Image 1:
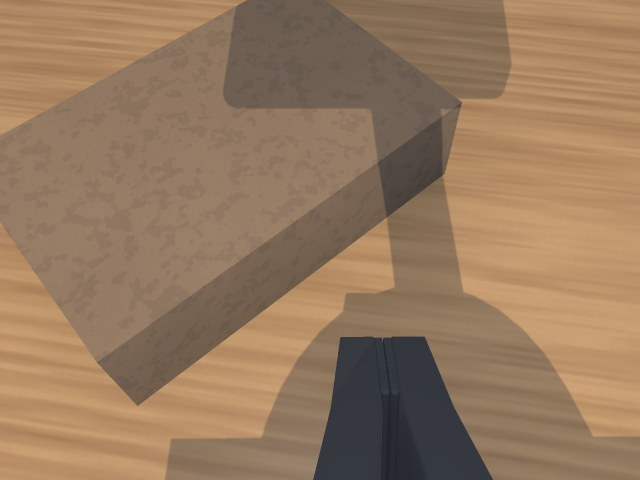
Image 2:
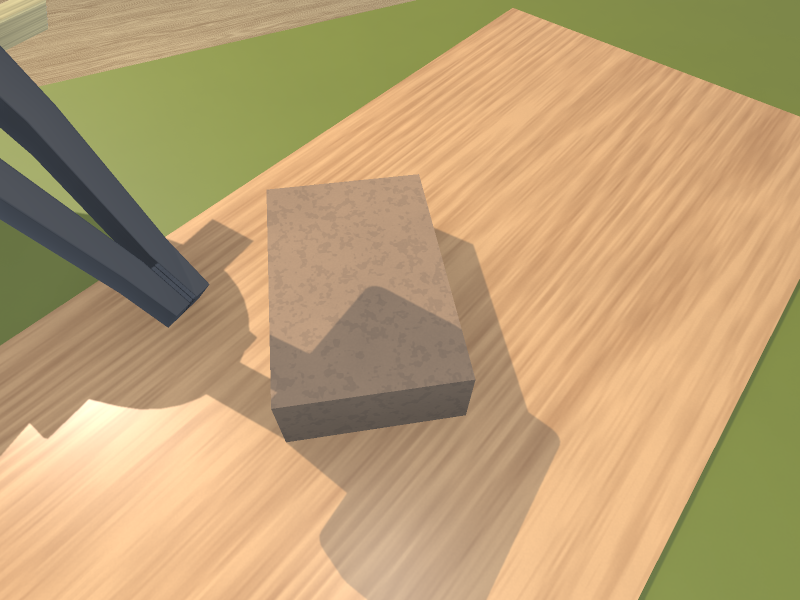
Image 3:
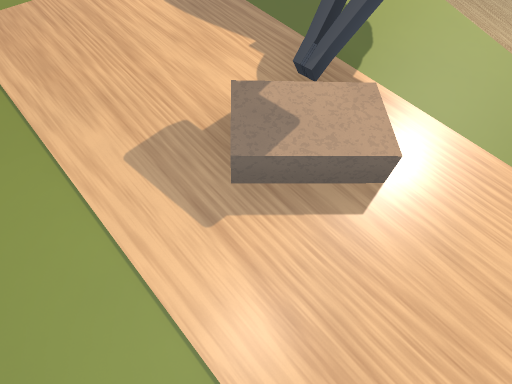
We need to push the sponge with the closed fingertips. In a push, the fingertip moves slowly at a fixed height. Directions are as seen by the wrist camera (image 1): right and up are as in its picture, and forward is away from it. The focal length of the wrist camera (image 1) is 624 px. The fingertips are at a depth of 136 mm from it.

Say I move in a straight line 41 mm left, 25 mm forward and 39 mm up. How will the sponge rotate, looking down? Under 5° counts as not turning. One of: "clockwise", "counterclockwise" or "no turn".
clockwise

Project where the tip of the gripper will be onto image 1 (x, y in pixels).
(212, 209)

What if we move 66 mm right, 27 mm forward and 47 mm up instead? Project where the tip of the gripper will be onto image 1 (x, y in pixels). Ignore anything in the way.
(623, 177)

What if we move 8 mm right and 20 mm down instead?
(419, 473)
